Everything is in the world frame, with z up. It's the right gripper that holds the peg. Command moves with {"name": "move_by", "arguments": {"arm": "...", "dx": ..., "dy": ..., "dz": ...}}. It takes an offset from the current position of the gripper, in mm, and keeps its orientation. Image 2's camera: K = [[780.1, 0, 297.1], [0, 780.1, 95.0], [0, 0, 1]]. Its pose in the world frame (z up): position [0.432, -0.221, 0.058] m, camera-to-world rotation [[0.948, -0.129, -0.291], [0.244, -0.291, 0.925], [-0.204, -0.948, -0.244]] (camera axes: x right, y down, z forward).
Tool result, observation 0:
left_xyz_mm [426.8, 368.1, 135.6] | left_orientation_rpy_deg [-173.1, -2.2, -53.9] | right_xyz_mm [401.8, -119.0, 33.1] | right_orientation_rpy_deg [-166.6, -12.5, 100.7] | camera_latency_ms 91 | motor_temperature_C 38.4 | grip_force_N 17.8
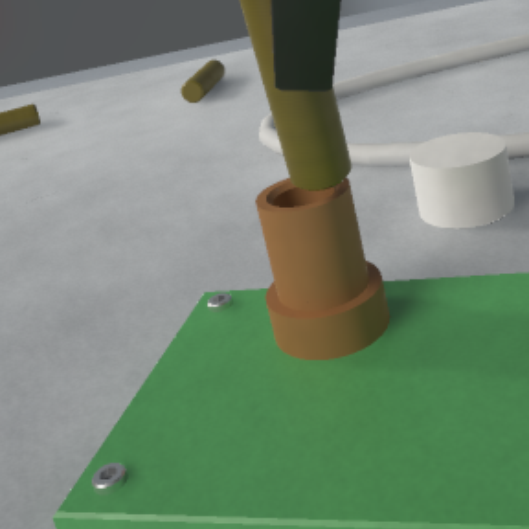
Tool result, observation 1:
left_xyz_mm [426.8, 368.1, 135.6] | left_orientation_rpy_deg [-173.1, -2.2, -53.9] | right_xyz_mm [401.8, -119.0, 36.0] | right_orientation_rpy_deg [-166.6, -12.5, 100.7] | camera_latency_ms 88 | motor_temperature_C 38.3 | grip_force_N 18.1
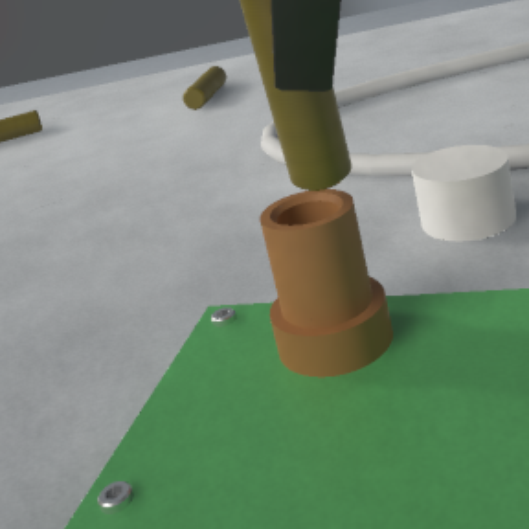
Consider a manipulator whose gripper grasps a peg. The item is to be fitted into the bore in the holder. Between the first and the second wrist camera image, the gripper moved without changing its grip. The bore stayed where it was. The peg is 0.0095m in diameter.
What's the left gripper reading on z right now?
135.6
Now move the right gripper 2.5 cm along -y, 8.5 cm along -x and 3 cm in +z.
{"name": "move_by", "arguments": {"arm": "right", "dx": -85.0, "dy": -25.0, "dz": 30.0}}
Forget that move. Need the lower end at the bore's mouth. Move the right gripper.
{"name": "move_by", "arguments": {"arm": "right", "dx": -3.9, "dy": 1.0, "dz": -5.6}}
